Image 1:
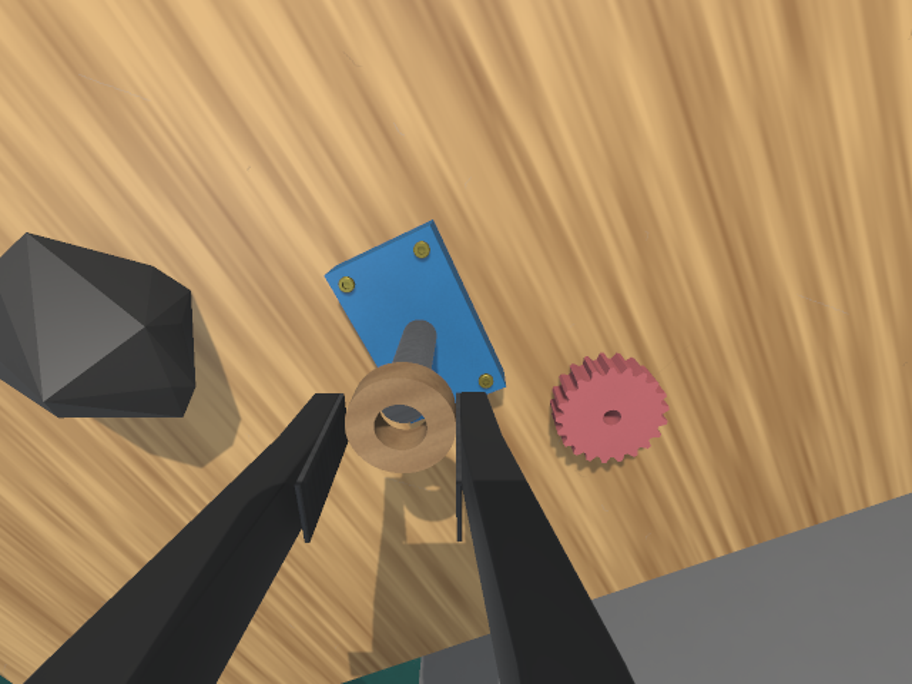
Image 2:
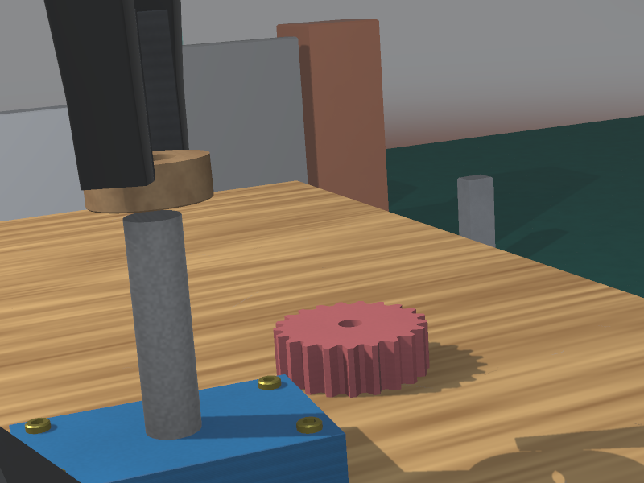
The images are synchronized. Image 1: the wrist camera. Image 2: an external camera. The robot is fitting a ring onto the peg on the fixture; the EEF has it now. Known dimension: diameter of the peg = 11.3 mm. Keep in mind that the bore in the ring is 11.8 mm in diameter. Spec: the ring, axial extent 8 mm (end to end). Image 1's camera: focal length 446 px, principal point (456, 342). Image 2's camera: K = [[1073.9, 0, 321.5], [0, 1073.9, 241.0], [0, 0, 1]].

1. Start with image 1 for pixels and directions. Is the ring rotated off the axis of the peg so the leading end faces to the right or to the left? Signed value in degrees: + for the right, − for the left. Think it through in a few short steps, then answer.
Leading end at (404, 408)
10 mm back along its center line: (399, 431)
If it were straight, that would be at (398, 432)
The difference has a component of 1.0 px to the right
At about 4.6 px/mm, that's 1.0 / 4.6 = 0.2 mm
Its rear end leans asin(0.2 / 10) = 1° that way, so its leading end points to the left
=> -1
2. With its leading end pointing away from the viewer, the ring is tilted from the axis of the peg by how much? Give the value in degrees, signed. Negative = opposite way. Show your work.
If it were straight, the ring would be seen about 33° from end-on
It's seen about 31° from end-on
Its rear end leans 33 - 31 = 2° toward the viewer, so its leading end points away from the viewer
=> 2
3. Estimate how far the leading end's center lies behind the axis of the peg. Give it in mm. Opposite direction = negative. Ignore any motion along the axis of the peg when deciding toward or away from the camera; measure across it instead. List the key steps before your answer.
Image 1: leading end at (404, 408), peg at (402, 403)
Image 2: leading end at (150, 201), peg at (152, 216)
Let g be the gap along the axis, d the offset away from image 1's camera, and s the offset to the right in image 1
s ≈ 0.9 mm
In image 1 it looks 0.9 mm out along the axis: 0.53 g + 0.85 d - 0.01 s = 0.9
In image 2 it looks 2.8 mm out along the axis: 0.98 g - 0.09 d + 0.17 s = 2.8
Solving: g = 2.6 mm, d = -0.6 mm
=> -0.6
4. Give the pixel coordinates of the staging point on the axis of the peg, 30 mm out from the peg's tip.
(379, 489)
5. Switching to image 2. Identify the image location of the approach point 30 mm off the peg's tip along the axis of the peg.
(136, 59)
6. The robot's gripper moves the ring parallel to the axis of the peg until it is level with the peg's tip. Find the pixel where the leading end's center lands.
(151, 215)
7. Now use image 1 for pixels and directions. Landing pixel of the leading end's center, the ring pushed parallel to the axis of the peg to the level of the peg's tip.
(405, 402)
